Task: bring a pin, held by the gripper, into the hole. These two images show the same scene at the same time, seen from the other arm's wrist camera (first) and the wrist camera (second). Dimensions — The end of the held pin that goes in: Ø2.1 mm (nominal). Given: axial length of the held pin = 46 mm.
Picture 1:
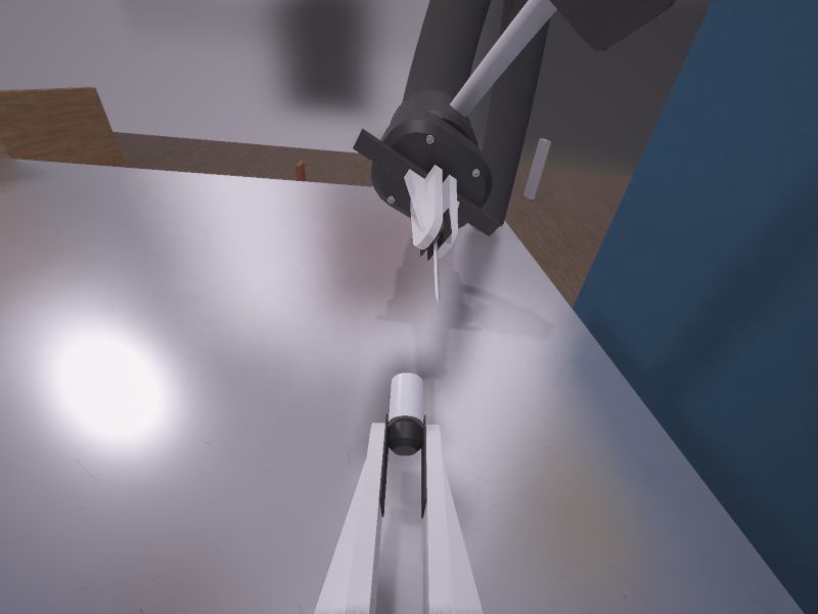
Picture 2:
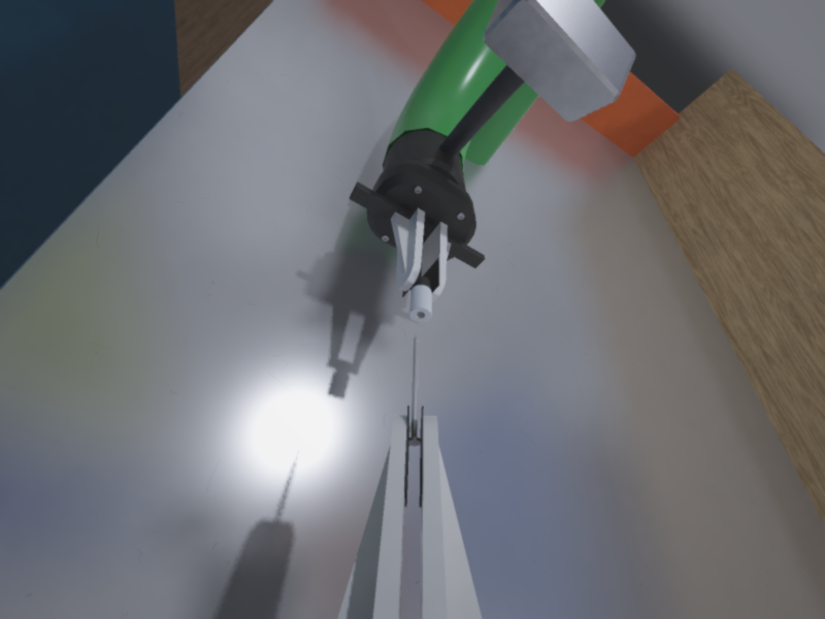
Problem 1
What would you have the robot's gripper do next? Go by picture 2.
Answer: Shift the pin 1.9 mm right and 18.5 mm away from the camera. Then guide it straight in.
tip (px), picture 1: (437, 302)
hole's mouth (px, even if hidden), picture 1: (407, 381)
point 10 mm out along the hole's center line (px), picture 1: (407, 359)
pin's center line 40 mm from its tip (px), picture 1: (435, 244)
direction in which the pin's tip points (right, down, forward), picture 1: [-0.03, 0.72, -0.69]
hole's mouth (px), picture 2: (420, 315)
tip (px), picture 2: (416, 334)
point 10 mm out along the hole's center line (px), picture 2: (420, 330)
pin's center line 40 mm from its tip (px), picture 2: (414, 424)
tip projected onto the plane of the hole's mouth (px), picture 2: (417, 288)
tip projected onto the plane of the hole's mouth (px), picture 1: (440, 358)
